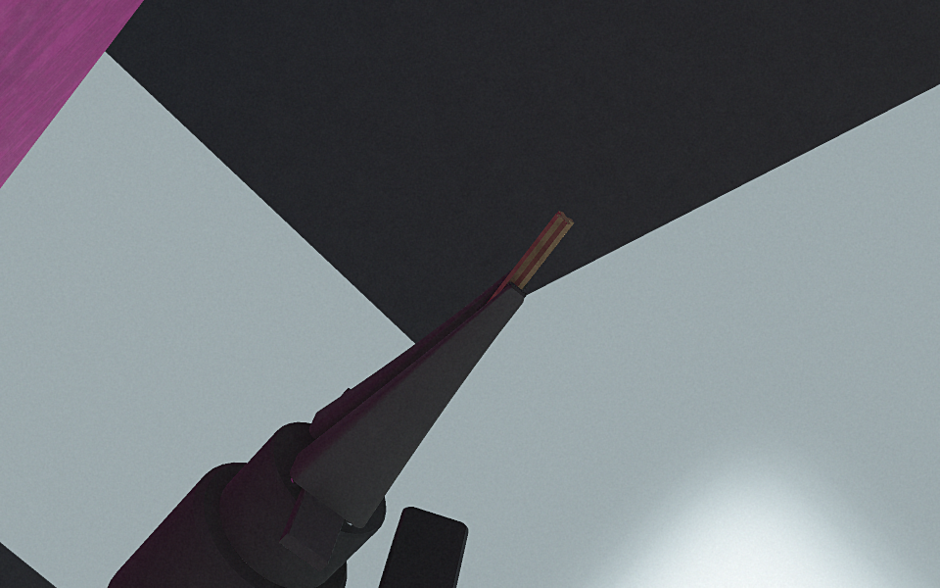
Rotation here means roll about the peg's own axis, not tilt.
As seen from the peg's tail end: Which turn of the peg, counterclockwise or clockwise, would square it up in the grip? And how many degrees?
31.4 deg counterclockwise
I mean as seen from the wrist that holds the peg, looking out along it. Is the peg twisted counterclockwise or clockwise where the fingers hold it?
Clockwise
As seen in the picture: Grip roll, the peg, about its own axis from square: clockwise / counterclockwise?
Counterclockwise
